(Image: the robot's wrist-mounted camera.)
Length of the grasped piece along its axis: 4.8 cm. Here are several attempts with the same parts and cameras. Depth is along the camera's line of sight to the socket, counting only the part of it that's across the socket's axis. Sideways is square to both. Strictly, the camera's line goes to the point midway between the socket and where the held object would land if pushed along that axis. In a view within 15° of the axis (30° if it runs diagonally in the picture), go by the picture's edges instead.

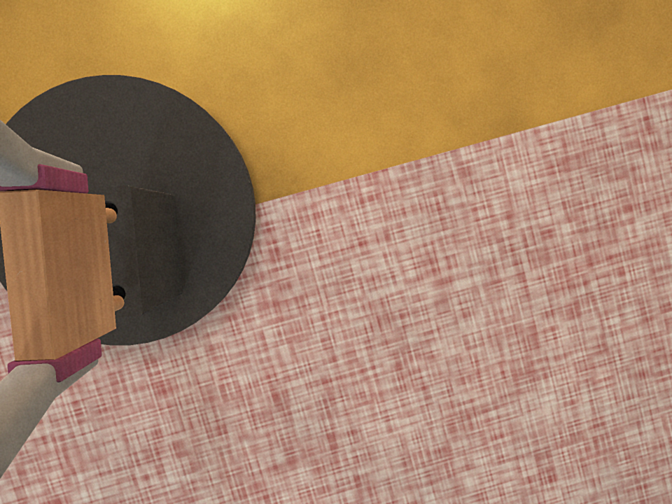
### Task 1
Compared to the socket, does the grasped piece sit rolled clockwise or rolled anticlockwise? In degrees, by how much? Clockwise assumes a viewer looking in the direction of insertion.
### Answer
Clockwise, 1°
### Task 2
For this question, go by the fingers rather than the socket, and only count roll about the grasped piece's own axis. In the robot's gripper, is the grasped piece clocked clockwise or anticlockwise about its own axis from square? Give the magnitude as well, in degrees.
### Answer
0°
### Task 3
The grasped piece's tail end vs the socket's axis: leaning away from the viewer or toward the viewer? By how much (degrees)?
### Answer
Away, 3°
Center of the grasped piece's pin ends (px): (113, 259)
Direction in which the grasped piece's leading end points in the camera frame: [0.00, -0.08, 1.00]

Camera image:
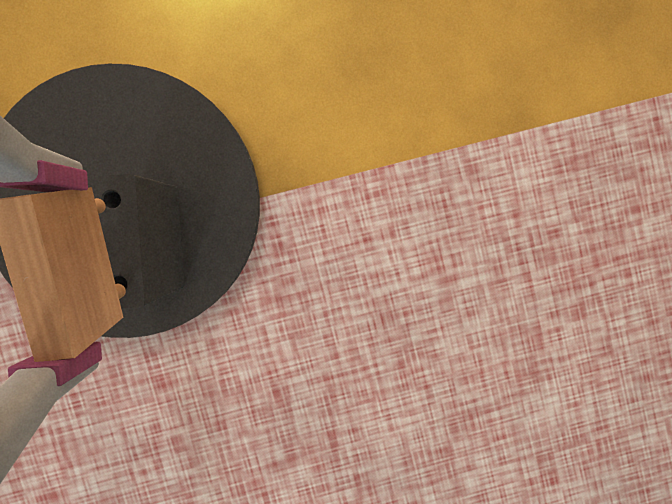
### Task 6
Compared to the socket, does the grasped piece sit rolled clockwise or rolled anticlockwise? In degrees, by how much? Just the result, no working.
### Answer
Anticlockwise, 5°
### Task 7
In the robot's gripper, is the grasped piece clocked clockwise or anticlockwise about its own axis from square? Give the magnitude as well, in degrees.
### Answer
Anticlockwise, 5°
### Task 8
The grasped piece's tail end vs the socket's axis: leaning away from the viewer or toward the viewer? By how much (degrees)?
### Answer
0°
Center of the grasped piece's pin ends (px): (108, 248)
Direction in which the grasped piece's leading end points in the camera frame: [-0.07, -0.19, 0.98]

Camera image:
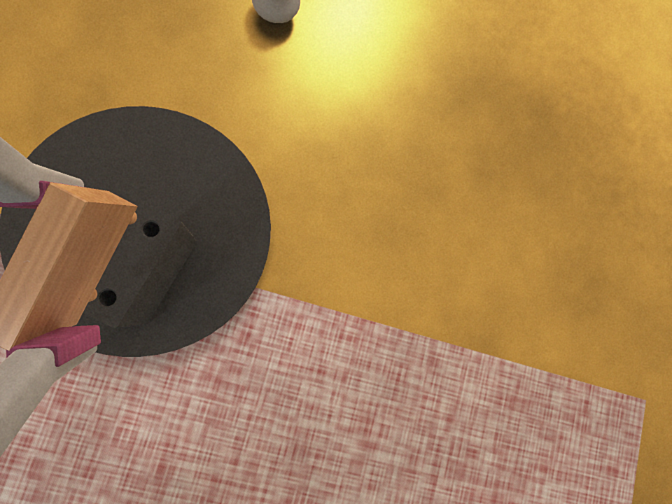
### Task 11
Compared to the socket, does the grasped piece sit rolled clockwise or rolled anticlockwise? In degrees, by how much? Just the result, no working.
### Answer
Anticlockwise, 1°
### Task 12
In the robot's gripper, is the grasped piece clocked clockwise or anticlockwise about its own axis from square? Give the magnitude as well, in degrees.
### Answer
Clockwise, 31°
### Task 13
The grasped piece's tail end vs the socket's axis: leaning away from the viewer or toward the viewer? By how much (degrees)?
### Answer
Away, 3°
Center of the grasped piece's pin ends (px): (110, 255)
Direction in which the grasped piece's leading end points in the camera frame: [-0.05, -0.06, 1.00]

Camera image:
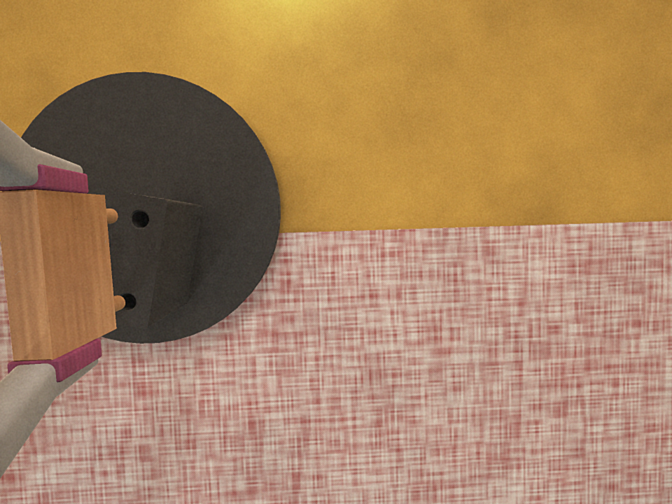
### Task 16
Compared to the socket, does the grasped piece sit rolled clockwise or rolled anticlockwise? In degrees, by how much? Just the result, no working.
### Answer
Anticlockwise, 13°
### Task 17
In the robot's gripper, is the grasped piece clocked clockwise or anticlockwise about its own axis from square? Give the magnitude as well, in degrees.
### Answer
0°
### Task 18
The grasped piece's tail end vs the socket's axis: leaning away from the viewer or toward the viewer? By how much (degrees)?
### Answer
Away, 4°
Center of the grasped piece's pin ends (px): (115, 259)
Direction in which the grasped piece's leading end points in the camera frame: [0.02, -0.08, 1.00]

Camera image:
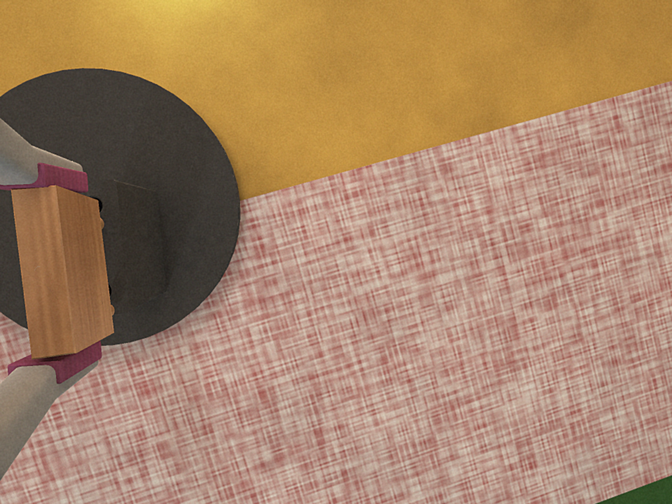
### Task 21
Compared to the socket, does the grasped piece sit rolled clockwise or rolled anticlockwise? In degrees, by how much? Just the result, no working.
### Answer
Anticlockwise, 2°
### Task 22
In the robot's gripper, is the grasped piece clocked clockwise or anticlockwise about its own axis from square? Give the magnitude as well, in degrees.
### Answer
Anticlockwise, 3°
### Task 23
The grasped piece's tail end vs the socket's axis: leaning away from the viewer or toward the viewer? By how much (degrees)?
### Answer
Toward, 5°
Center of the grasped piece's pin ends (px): (101, 267)
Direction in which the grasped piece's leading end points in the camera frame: [-0.19, 0.01, 0.98]

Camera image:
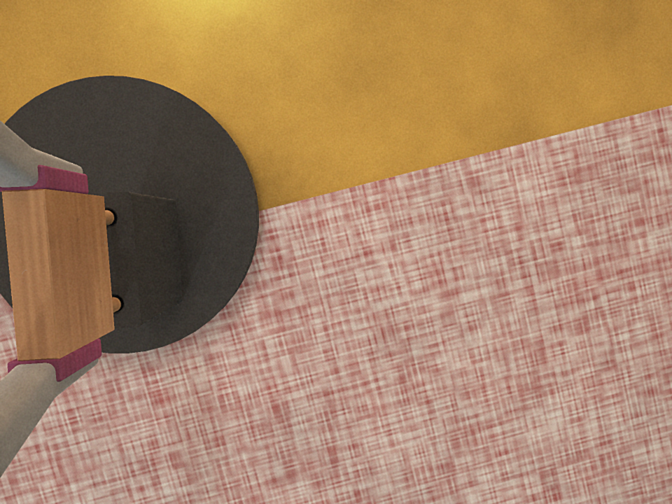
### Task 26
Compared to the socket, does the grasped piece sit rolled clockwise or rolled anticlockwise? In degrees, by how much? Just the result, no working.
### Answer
0°
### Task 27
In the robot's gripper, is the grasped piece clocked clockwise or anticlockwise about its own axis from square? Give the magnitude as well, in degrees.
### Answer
0°
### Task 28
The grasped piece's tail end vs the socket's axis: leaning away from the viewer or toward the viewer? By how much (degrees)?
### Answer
0°
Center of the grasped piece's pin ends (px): (110, 261)
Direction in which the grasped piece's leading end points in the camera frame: [-0.05, -0.06, 1.00]

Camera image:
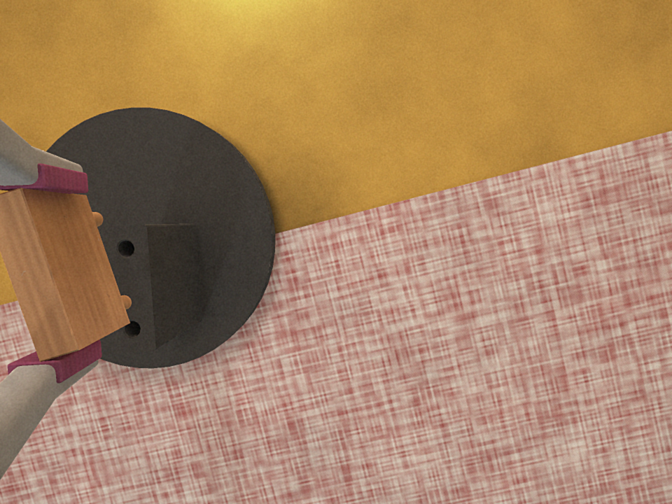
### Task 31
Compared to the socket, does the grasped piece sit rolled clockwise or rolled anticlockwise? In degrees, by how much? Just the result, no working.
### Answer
Anticlockwise, 14°
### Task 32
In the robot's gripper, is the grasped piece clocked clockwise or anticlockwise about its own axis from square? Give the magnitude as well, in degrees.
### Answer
Anticlockwise, 14°
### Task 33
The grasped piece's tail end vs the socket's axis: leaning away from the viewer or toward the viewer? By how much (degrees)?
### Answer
Toward, 6°
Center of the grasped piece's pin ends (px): (110, 261)
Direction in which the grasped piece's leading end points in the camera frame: [-0.05, -0.06, 1.00]

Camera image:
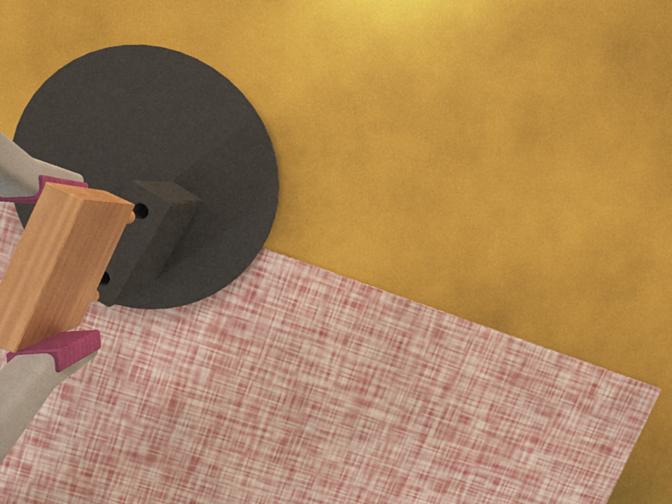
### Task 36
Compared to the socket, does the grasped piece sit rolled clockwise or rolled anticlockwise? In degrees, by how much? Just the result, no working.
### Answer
Anticlockwise, 7°
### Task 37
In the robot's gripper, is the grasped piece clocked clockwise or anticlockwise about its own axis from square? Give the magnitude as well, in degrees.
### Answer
Clockwise, 28°
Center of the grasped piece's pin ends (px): (110, 255)
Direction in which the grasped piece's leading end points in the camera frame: [-0.05, -0.06, 1.00]
